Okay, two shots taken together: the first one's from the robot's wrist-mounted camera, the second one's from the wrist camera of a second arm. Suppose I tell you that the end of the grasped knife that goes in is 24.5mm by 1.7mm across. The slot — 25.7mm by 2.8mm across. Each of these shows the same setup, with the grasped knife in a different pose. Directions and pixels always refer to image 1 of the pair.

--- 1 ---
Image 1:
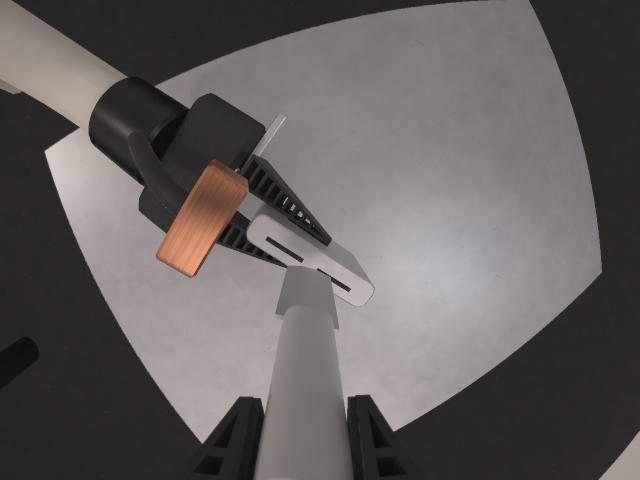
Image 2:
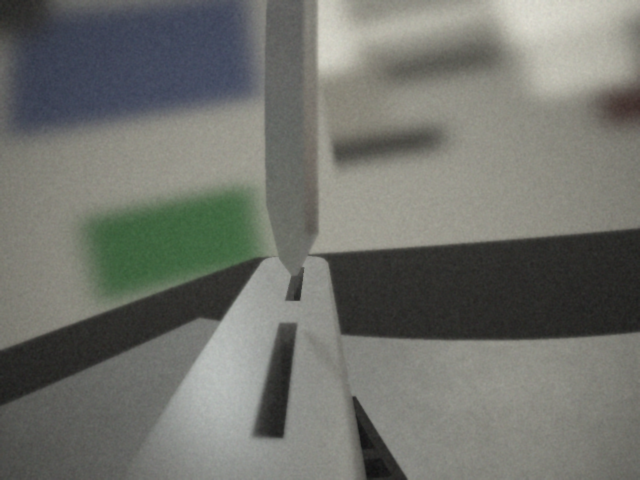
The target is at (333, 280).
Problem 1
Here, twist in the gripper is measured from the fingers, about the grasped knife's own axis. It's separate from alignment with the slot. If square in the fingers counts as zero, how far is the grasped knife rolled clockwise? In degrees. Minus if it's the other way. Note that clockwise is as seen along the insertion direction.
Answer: 19
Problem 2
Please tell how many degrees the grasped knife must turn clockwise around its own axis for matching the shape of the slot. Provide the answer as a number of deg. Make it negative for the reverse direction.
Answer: 19
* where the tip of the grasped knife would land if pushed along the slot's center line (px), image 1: (308, 264)

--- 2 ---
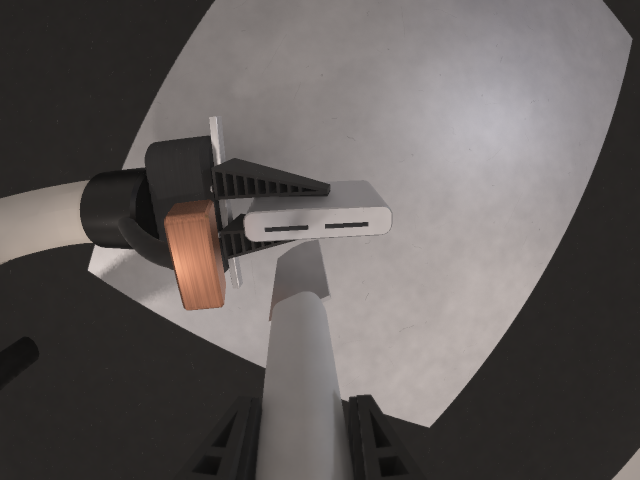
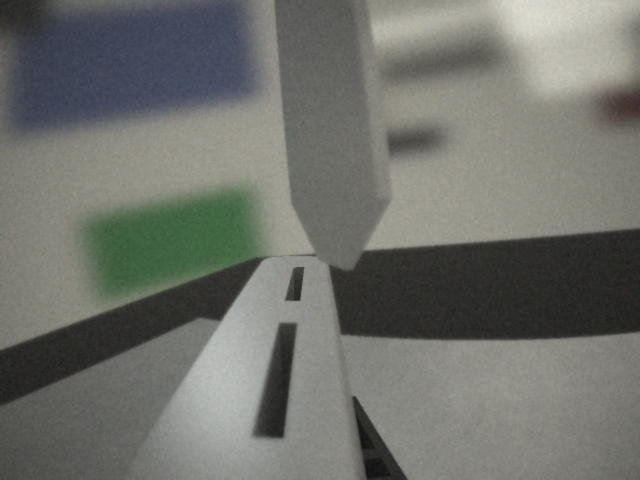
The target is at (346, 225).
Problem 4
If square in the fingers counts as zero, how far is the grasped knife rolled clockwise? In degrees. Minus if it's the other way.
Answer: -23
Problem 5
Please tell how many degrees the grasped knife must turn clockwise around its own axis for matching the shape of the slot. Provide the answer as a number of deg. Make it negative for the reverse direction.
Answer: 22
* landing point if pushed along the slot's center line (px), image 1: (298, 238)

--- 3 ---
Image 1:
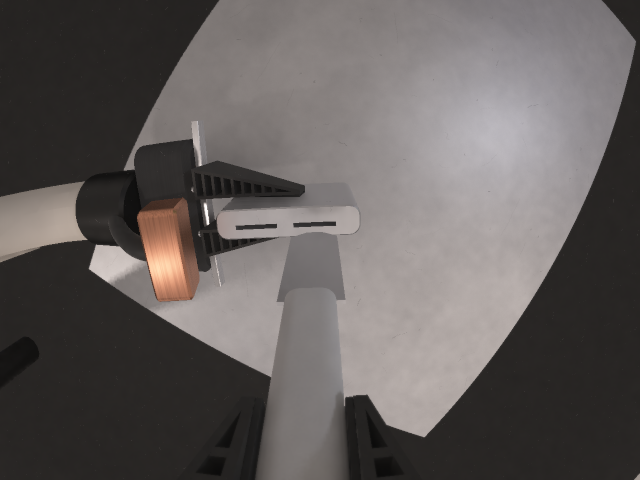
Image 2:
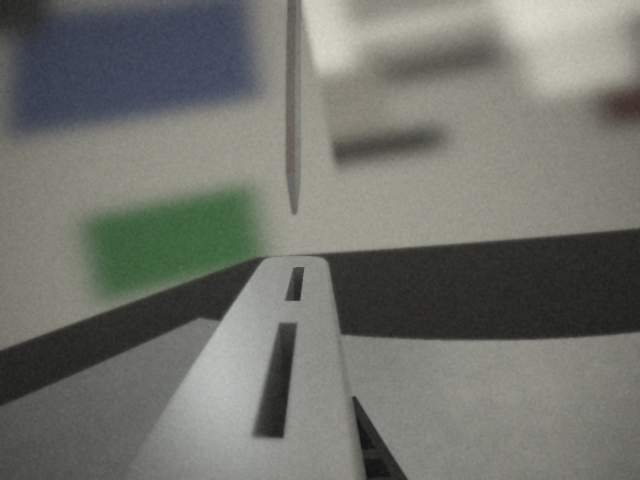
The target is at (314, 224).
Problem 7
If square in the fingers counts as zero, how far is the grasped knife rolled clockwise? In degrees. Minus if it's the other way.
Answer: 0
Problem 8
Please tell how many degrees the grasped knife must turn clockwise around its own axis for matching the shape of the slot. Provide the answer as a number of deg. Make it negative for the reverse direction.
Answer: 0
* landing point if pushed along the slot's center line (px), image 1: (314, 224)

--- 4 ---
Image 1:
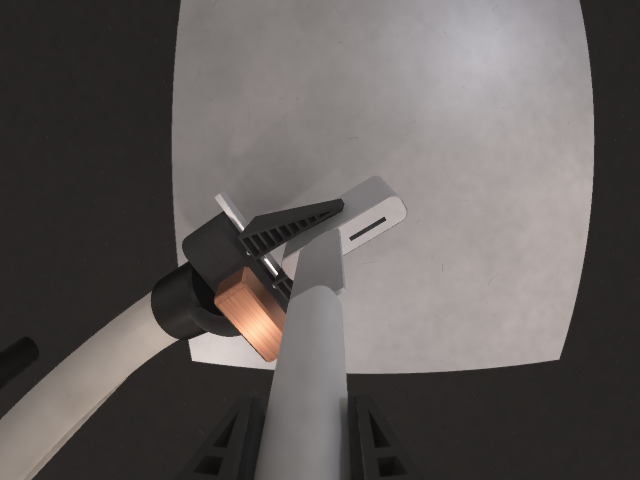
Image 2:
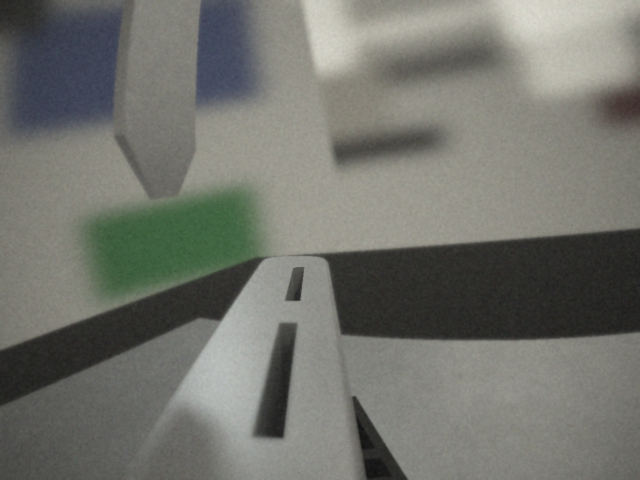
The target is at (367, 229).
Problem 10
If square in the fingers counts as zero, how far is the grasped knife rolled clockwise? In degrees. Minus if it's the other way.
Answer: -30
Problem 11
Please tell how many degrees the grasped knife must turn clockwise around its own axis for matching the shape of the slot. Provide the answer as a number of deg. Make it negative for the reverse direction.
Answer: 0
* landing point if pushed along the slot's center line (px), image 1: (320, 224)

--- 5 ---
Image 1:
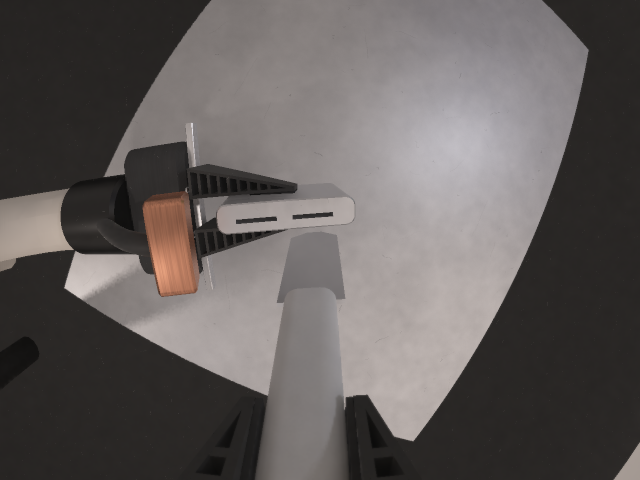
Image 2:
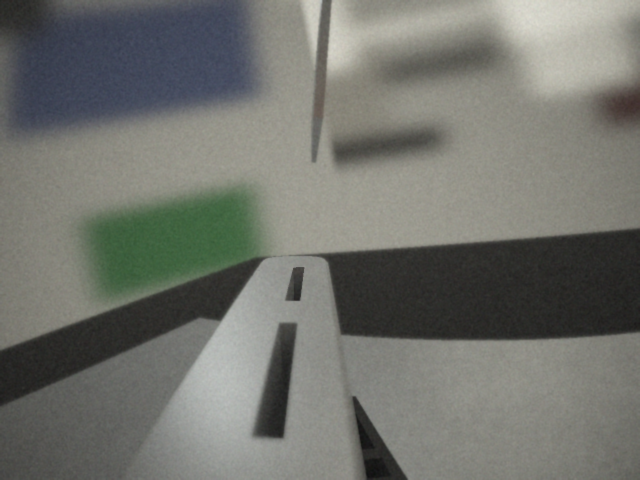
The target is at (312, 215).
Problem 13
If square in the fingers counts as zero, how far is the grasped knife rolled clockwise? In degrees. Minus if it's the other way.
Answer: -2
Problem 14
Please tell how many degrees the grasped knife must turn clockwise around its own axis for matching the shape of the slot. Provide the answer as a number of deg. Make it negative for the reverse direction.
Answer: 2
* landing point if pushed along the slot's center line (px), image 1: (309, 222)
